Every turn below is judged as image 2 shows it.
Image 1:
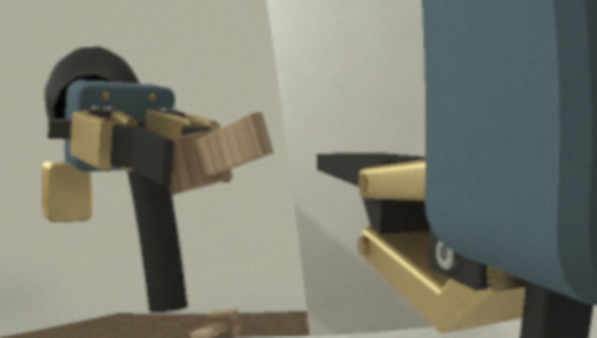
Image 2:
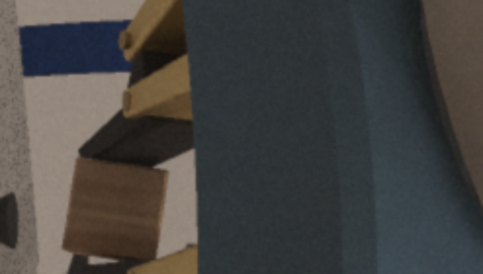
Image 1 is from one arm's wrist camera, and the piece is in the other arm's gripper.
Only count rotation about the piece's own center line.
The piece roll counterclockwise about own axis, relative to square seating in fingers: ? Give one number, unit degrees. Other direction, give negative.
-9.7
